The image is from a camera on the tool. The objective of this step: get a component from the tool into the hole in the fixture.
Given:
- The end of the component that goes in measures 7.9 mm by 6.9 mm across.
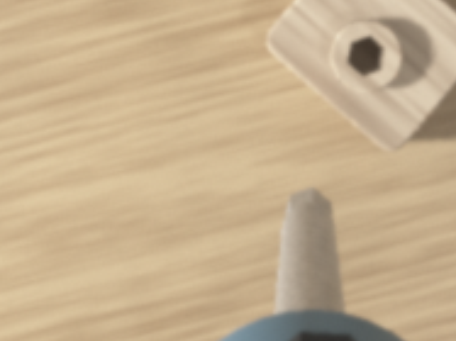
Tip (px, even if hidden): [308, 209]
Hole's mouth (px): [366, 55]
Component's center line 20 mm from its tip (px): [309, 250]
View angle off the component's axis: 15.7 degrees
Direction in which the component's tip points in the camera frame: [0.00, 0.00, 1.00]

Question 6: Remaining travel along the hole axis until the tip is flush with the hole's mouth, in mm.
Hard to tell from nearly end-on: about 18 to 36 mm. A look from the side would settle it.
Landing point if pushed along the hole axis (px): [301, 170]
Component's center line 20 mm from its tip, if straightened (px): [314, 244]

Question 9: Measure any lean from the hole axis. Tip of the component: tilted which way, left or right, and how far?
2.2° to the right

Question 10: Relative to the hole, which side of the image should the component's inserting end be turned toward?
Left

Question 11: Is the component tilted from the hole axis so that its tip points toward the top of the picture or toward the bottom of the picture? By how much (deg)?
Up, 2.2 degrees

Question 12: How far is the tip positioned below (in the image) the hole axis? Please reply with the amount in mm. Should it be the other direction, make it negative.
23.1

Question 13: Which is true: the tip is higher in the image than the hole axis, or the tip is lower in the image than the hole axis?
Lower
